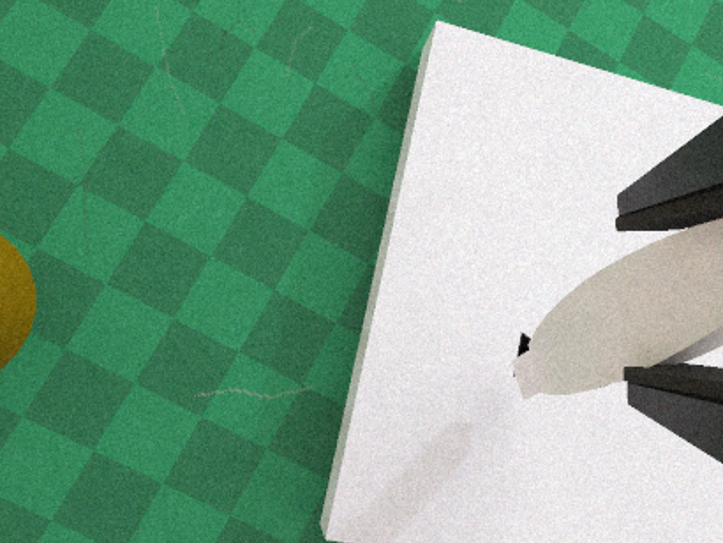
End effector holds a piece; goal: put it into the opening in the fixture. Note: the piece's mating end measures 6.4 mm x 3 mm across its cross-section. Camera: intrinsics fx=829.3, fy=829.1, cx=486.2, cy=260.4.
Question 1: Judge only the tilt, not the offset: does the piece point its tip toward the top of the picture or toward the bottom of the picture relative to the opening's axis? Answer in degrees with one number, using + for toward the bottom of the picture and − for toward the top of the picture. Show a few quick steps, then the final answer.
Tip at (523, 379)
50 mm back along its center line: (693, 290)
If it were straight, that would be at (677, 390)
The difference has a component of 100.5 px toward the top of the picture
At about 10.0 px/mm, that's 100.5 / 10.0 = 10.0 mm
Its back end leans asin(10.0 / 50) = 12° that way, so its tip points toward the bottom of the picture
Answer: 12
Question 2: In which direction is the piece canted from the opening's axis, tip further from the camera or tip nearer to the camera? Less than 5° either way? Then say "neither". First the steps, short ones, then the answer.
Tip at (523, 379)
50 mm back along its center line: (693, 290)
If it were straight, that would be at (677, 390)
The difference has a component of 22.3 px further from the camera
At about 9.02 px/mm, that's 22.3 / 9.02 = 2.5 mm
Its back end leans asin(2.5 / 50) = 3° that way, so its tip points nearer to the camera
Answer: neither
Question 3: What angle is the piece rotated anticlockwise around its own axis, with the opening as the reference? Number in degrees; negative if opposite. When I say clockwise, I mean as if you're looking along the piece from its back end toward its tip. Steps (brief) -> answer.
Across its tip, its midline runs from (519, 364) to (528, 394)
Matched to the opening, that would run from (525, 364) to (522, 394)
So it's rolled about 25° anticlockwise
Answer: 25
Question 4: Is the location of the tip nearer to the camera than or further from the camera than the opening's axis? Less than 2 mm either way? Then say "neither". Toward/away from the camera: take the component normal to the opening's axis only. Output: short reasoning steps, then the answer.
Tip at (523, 379), opening at (528, 356)
Gap along the axis ≈ 6.0 mm
Pushed straight in, it lands at (512, 378)
Its miss has a component of 14.8 px nearer to the camera
Scale that way ≈ 5.82 px/mm
Offset = 14.8 / 5.82 = 2.5 mm
Answer: Nearer
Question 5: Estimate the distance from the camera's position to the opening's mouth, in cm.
13.8 cm
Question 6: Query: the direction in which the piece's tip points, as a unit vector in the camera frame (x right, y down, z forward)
[-0.31, 0.31, 0.90]
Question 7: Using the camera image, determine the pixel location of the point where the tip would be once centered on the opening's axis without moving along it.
(539, 356)
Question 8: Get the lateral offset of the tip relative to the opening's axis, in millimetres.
4.4 mm
